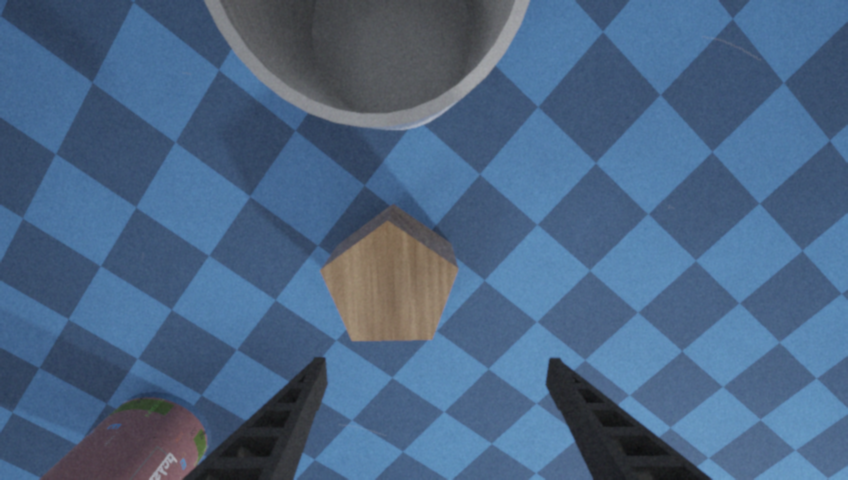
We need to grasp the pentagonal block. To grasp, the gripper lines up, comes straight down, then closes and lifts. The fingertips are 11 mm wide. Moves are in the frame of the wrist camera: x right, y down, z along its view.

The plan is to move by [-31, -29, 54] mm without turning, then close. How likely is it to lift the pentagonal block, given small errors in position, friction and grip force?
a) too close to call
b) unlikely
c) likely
c
